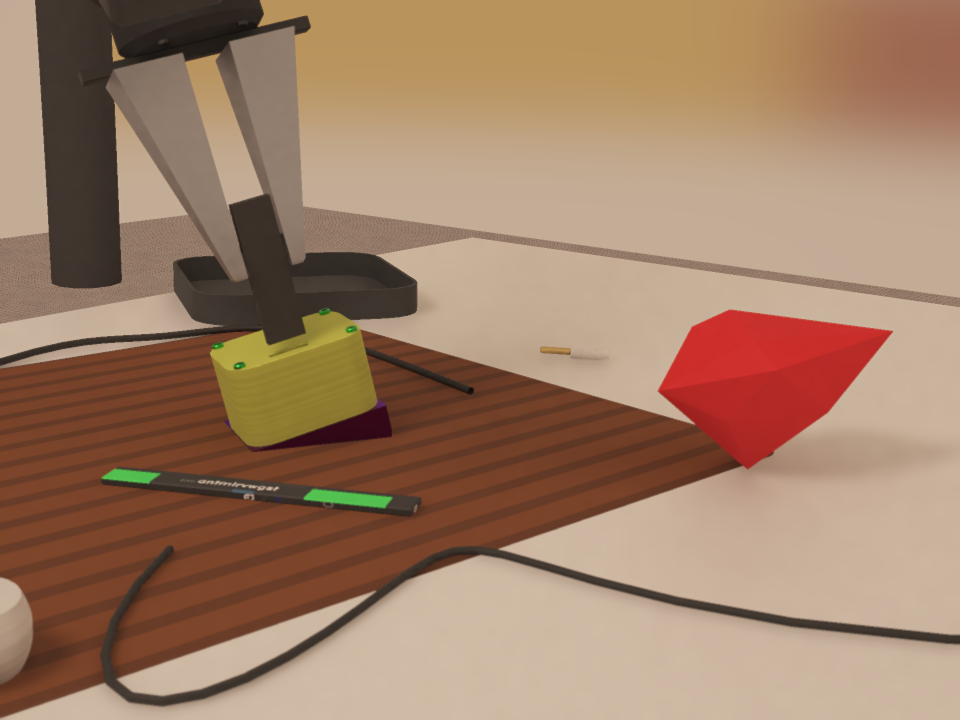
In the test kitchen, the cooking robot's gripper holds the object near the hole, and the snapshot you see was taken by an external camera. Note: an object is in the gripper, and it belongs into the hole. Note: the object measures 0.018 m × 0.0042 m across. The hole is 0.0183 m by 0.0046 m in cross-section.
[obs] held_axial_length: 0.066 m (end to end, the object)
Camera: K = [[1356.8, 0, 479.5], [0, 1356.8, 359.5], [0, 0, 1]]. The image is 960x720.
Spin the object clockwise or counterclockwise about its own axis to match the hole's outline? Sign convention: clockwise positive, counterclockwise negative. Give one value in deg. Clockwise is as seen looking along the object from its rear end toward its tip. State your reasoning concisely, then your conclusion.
Across its tip, its midline runs from (267, 344) to (304, 332)
Matched to the hole, that would run from (267, 344) to (304, 332)
So it's rolled about 0°
Answer: 0

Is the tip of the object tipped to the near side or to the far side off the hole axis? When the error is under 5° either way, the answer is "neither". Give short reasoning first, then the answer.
If it were straight, the object would be seen about 73° from end-on
It's seen about 73° from end-on
Its rear end leans 73 - 73 = 0°
Answer: neither

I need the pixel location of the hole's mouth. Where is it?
(288, 349)

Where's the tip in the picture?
(286, 338)

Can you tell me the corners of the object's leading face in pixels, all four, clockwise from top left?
(266, 343), (303, 331), (306, 333), (269, 345)

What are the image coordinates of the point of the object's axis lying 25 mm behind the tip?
(272, 286)

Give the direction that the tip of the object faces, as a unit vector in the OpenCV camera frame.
[0.20, 0.92, 0.34]

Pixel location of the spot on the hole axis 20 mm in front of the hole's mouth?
(277, 308)

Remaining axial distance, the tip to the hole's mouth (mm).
4.8 mm

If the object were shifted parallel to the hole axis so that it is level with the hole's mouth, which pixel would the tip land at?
(288, 348)
